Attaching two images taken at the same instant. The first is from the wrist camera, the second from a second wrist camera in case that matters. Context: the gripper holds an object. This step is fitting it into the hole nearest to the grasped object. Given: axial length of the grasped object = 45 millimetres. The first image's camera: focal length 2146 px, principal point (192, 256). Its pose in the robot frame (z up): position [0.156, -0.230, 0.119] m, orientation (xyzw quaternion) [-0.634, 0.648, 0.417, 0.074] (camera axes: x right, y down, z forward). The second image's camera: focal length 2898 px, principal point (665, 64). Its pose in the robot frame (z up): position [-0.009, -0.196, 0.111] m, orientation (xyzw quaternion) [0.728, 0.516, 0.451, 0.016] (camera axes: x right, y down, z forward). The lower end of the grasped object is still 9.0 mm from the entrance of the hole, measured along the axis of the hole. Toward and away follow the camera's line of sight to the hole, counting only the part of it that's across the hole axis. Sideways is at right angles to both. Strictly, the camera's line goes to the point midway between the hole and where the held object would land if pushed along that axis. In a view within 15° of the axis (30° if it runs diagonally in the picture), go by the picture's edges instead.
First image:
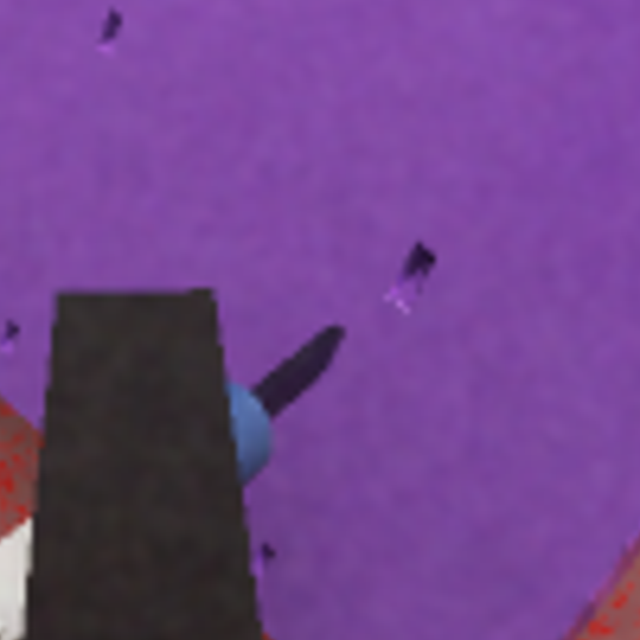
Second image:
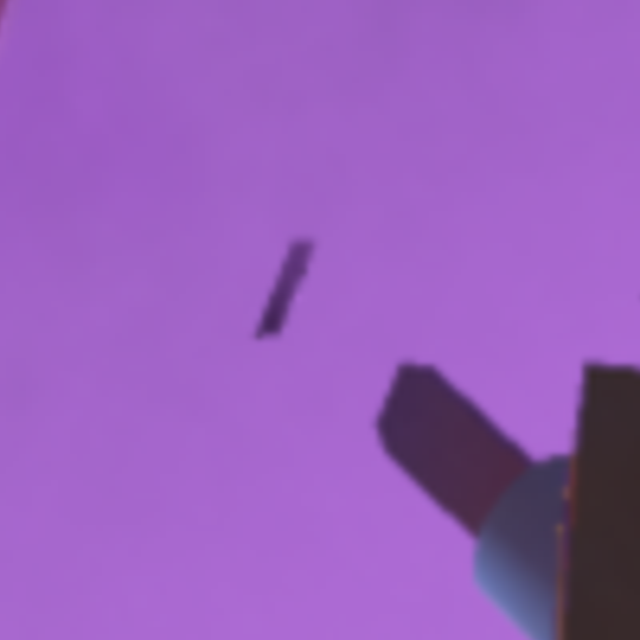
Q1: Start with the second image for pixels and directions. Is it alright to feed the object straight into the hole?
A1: Yes. It's lined up and straight, so push it straight in.
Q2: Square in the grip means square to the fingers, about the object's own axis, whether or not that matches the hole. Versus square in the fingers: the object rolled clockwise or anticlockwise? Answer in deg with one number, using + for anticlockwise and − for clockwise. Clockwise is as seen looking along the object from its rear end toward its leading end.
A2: -21
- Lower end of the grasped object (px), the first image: (333, 344)
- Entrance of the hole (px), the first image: (412, 276)
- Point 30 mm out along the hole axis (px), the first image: (110, 520)
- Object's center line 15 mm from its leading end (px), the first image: (182, 470)
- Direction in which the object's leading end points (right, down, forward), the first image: [0.62, -0.45, 0.64]
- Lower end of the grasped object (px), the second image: (392, 393)
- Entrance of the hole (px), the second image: (286, 289)
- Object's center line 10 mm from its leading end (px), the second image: (523, 518)
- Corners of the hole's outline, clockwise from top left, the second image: (292, 242), (318, 241), (281, 335), (255, 336)
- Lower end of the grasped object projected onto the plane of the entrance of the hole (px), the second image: (283, 289)
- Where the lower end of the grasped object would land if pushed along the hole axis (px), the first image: (414, 278)
